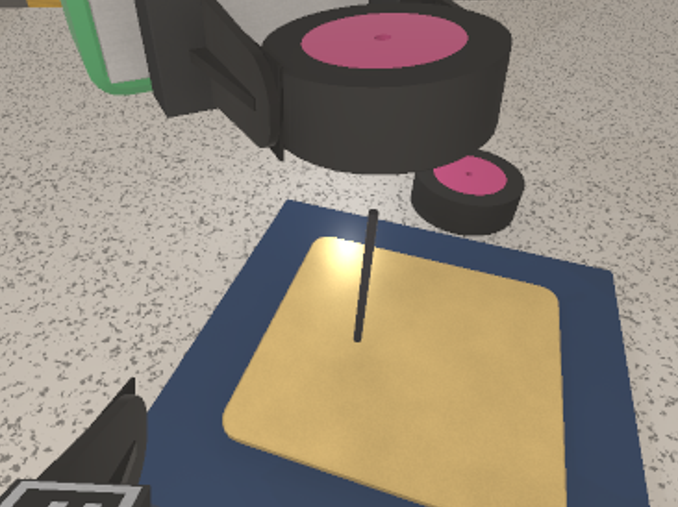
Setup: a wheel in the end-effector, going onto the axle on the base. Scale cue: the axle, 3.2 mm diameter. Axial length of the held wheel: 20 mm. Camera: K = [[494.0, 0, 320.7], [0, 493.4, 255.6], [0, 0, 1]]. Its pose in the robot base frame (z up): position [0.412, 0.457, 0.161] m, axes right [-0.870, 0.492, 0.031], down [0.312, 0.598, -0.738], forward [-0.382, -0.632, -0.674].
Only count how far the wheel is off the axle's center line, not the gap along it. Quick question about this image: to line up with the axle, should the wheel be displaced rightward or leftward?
It should be displaced rightward.
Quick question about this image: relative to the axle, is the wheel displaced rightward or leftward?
It's displaced leftward.
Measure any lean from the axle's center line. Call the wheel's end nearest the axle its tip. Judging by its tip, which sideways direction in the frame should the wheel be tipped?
Left
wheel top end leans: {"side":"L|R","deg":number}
{"side":"L","deg":6}
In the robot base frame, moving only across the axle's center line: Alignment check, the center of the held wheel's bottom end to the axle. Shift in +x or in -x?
-x
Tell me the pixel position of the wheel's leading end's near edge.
(373, 177)
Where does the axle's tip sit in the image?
(373, 211)
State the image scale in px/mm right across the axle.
3.3
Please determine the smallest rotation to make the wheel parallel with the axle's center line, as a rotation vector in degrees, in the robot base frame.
[-4, -4, 0]
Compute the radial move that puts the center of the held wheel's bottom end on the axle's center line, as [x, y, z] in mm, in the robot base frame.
[-1.4, 0.0, 0.0]
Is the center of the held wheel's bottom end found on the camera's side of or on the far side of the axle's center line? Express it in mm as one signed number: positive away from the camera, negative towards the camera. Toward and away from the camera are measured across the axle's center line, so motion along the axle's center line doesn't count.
-1
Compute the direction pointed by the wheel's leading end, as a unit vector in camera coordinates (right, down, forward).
[0.07, 0.75, 0.66]
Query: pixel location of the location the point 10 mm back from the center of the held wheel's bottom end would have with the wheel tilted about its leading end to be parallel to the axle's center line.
(386, 79)
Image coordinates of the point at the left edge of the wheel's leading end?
(275, 116)
